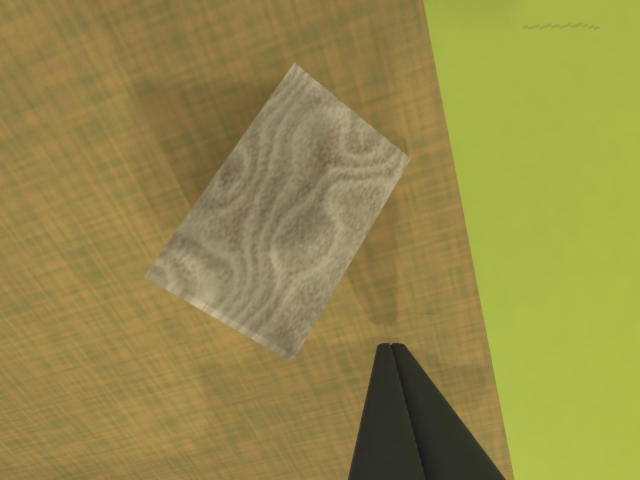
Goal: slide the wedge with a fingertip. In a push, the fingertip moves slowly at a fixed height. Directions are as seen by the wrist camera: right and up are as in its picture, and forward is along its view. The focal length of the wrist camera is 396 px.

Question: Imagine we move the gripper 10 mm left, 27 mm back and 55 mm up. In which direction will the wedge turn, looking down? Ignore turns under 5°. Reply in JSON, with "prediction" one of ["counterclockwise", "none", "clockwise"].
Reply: {"prediction": "counterclockwise"}
